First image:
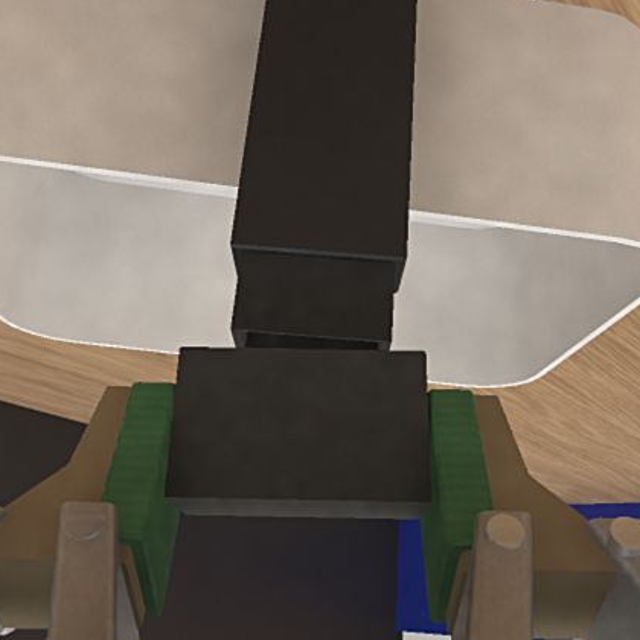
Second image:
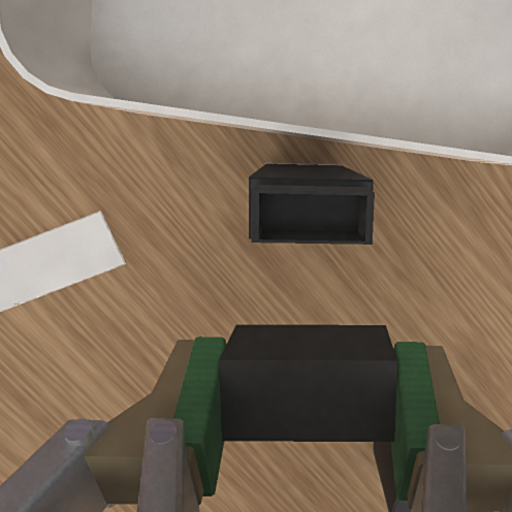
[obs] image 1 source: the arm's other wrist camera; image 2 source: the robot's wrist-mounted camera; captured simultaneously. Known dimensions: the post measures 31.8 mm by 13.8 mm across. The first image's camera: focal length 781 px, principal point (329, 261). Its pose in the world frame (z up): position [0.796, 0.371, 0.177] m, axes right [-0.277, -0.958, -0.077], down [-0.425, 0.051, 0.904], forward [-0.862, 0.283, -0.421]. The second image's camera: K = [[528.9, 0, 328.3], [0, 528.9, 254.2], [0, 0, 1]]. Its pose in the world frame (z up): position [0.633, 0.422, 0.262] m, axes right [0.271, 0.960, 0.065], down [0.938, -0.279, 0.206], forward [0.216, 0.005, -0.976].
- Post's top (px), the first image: (311, 346)
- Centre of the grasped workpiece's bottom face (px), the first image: (304, 366)
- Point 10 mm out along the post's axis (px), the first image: (306, 394)
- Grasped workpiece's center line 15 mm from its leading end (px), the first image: (301, 463)
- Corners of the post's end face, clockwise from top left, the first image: (230, 328), (392, 341), (385, 362), (236, 350)
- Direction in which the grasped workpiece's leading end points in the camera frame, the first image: [0.02, -0.90, 0.43]
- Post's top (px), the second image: (312, 217)
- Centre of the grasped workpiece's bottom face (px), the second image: (311, 359)
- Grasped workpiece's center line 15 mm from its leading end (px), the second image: (309, 387)
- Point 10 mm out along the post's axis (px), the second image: (314, 223)
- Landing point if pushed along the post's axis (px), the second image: (309, 338)
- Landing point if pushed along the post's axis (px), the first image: (312, 282)

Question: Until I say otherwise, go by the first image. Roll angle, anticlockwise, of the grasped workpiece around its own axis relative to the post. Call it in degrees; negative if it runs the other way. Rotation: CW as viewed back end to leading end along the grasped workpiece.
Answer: 1

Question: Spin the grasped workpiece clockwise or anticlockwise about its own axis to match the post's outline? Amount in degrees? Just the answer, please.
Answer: Clockwise, 1 deg

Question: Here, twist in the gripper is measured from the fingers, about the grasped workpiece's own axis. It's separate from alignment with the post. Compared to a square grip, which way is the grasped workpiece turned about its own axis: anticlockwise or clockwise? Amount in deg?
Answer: Anticlockwise, 1 deg

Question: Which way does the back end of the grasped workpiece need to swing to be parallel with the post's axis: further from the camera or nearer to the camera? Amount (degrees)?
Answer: 0 deg

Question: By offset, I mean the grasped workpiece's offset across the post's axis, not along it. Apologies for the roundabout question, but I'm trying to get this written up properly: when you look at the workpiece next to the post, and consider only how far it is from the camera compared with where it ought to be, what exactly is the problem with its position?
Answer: It's too close to the camera

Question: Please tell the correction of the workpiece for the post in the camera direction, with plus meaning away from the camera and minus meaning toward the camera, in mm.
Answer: +33.2 mm

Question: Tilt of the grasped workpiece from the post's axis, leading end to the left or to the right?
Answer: Left

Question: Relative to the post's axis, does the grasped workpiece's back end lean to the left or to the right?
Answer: Right

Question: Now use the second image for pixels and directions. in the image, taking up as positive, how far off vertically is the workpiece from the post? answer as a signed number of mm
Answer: -33.2 mm

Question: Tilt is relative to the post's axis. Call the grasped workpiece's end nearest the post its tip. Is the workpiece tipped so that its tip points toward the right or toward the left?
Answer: Its tip points toward the right.
